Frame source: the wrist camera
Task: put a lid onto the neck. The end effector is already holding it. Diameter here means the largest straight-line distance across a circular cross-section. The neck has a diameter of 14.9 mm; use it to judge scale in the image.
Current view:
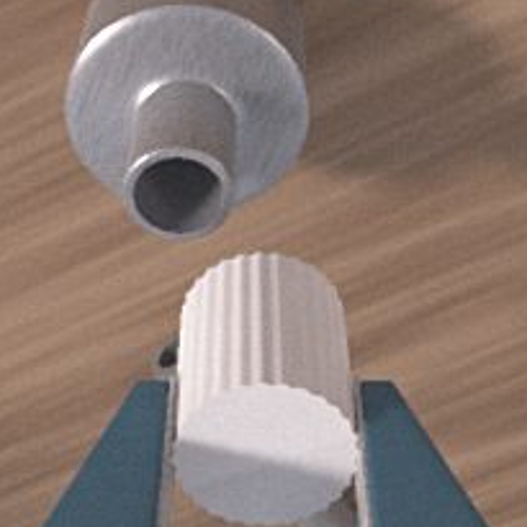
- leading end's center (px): [262, 319]
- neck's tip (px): [178, 195]
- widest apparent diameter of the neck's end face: 112 px
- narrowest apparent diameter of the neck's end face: 92 px
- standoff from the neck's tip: 10 mm
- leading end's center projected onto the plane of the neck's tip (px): [262, 271]
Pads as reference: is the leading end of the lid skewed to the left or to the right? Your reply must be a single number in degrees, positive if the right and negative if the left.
-1
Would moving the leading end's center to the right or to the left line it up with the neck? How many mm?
left, 12 mm
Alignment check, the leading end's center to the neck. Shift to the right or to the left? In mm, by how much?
left, 12 mm
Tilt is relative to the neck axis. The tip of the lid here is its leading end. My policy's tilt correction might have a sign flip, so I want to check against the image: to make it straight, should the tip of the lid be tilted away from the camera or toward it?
The tip should be tilted toward the camera.
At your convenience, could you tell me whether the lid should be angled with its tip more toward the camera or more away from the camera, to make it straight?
Toward
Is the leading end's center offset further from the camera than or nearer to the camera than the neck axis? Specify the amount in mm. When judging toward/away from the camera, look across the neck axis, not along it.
further, 12 mm
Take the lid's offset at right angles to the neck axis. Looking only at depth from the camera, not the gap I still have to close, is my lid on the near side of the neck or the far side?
It's on the far side.
